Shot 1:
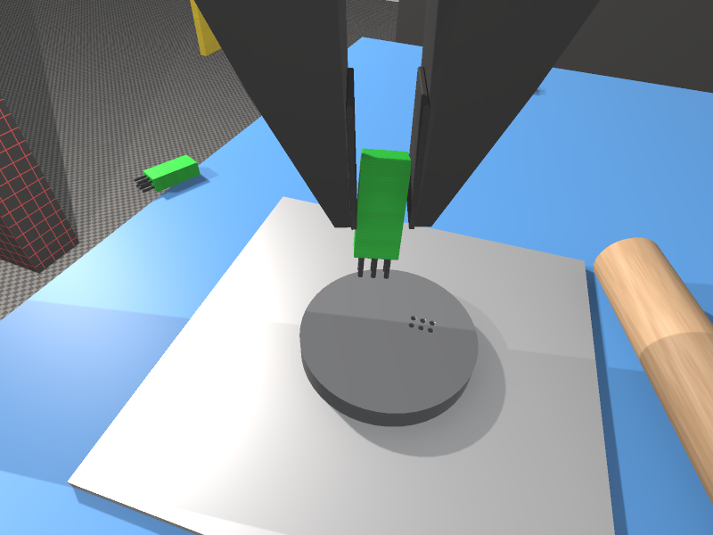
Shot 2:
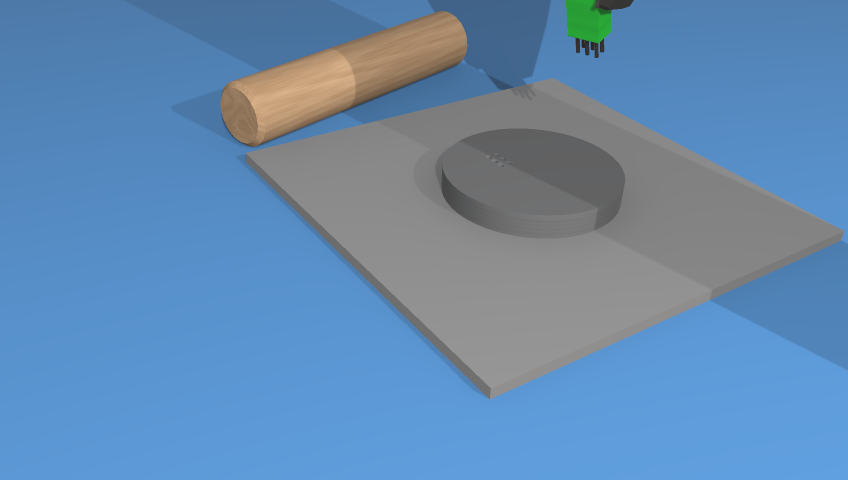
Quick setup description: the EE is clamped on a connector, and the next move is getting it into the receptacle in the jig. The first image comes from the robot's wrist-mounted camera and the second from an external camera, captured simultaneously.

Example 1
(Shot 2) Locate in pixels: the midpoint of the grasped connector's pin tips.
(590, 51)

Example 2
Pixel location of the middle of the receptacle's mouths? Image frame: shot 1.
(422, 324)

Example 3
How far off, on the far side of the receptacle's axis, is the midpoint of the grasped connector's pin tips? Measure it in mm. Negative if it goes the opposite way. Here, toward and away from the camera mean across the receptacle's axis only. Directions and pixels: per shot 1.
-20.1

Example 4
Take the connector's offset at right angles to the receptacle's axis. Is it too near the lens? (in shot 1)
Yes

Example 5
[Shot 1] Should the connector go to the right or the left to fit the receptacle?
It should go to the right.

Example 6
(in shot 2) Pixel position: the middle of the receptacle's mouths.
(498, 160)

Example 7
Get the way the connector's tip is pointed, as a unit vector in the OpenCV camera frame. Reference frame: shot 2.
[0.15, 0.73, 0.67]

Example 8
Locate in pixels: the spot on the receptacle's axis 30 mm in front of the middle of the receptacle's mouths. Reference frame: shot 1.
(435, 264)

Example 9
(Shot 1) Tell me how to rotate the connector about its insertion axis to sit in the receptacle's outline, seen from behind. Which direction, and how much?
Clockwise, 16.8 degrees

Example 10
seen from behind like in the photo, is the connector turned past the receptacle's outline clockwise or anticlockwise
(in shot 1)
anticlockwise

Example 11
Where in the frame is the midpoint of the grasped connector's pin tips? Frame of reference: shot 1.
(372, 273)

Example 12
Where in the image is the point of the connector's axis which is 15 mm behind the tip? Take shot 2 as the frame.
(588, 10)

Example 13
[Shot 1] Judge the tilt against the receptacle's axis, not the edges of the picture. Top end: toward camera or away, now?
away

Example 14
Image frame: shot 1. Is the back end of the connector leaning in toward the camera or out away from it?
away

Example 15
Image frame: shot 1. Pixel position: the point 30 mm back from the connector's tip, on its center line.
(384, 164)

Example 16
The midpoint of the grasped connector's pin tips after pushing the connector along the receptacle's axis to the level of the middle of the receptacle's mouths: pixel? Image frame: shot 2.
(573, 163)

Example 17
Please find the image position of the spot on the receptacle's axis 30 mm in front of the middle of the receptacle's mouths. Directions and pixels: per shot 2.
(506, 80)

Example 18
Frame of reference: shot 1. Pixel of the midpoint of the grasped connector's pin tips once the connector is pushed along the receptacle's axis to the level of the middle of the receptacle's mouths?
(365, 360)
